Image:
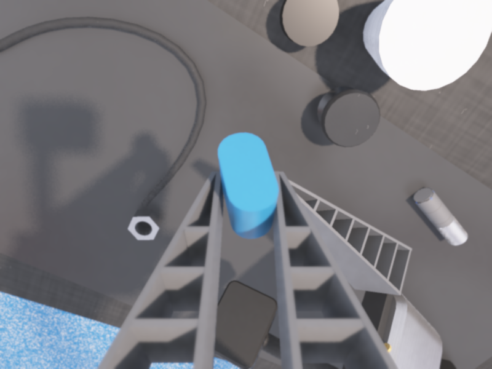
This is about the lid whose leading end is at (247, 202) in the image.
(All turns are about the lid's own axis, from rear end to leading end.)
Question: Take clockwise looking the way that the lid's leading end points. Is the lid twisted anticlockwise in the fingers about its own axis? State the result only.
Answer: Yes
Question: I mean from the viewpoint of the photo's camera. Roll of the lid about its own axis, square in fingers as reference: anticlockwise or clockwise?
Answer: Anticlockwise
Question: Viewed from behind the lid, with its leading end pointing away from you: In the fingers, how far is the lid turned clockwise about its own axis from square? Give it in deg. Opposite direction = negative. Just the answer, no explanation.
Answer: -13
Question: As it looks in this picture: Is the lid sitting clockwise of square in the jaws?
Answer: No
